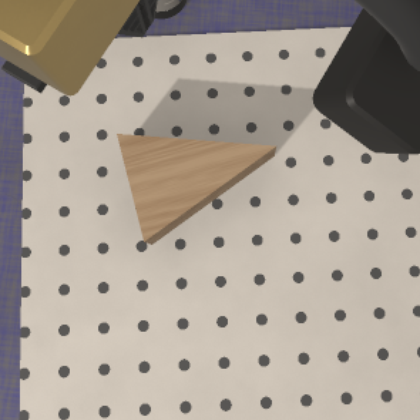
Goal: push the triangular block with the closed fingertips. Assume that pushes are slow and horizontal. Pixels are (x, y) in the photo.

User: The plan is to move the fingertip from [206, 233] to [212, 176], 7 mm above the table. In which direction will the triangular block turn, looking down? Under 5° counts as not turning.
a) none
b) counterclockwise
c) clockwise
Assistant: b
